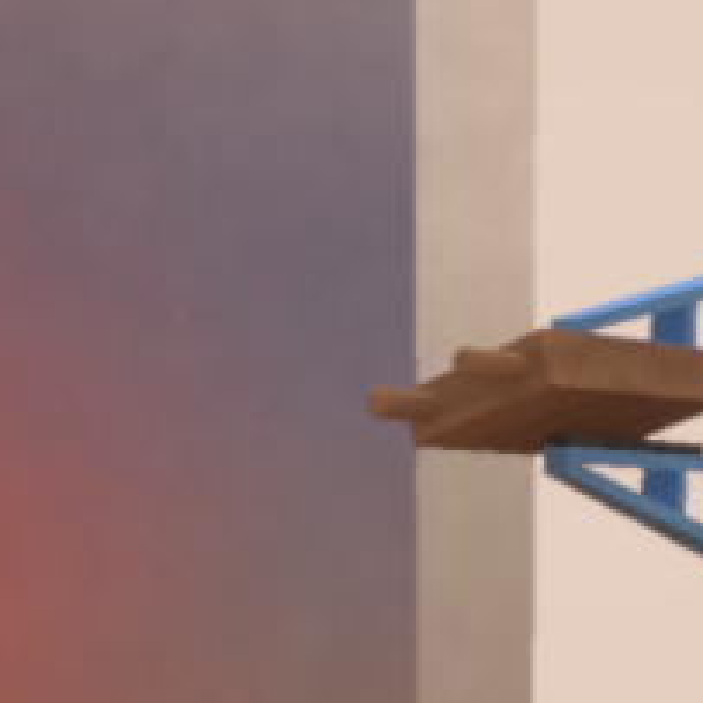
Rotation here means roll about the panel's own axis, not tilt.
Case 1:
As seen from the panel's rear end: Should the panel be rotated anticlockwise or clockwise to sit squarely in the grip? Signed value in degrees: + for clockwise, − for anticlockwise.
-20

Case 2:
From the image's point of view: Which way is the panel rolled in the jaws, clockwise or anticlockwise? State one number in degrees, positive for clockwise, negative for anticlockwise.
-20

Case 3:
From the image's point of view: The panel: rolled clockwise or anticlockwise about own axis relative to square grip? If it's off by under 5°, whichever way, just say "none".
Anticlockwise
